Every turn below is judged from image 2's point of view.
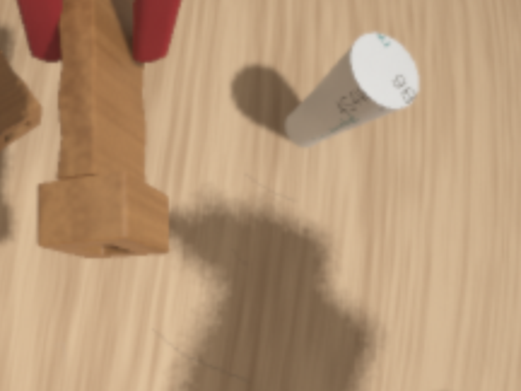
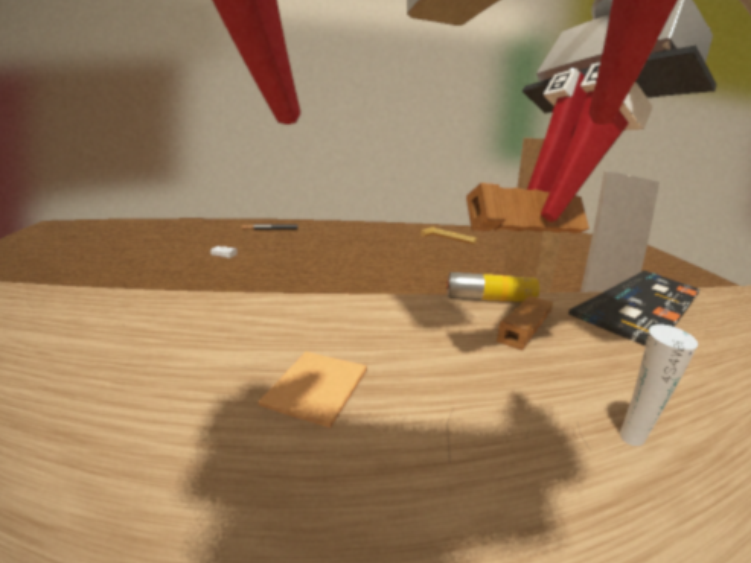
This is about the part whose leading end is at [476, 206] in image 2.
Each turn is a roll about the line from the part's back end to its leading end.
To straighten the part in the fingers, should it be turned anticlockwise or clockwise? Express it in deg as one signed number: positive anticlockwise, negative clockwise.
-27
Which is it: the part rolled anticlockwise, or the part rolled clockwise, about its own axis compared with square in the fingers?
Anticlockwise
